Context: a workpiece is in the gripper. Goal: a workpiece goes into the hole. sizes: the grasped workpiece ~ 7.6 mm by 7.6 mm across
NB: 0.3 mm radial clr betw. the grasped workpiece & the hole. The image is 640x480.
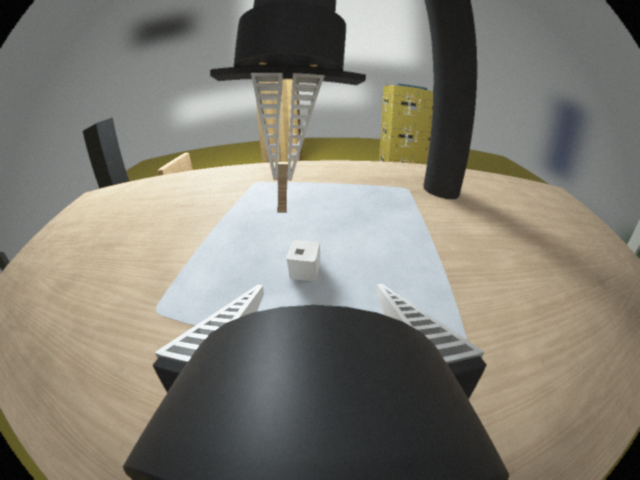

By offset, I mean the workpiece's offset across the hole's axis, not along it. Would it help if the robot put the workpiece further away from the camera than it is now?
Yes
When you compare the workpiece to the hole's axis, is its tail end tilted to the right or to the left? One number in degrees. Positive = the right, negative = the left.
7
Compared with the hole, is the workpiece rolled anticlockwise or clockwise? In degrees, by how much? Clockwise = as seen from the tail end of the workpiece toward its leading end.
Unclear from this view: somewhere between 4° anticlockwise and 49° anticlockwise. A closer look or another angle would help.
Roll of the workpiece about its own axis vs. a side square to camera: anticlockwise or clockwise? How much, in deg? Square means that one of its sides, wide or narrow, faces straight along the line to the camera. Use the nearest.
Hard to tell from this view: somewhere between 37° clockwise and 9° anticlockwise. A closer look or another angle would help.
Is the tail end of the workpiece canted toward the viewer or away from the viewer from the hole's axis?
Away
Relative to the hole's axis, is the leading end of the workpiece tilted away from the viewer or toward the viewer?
Toward
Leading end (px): (282, 212)
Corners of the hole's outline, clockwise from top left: (296, 248), (304, 249), (302, 254), (294, 254)
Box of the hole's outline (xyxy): [294, 248, 304, 254]
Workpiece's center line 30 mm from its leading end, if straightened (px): (278, 177)
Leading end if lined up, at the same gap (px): (295, 209)
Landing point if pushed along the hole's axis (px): (287, 254)
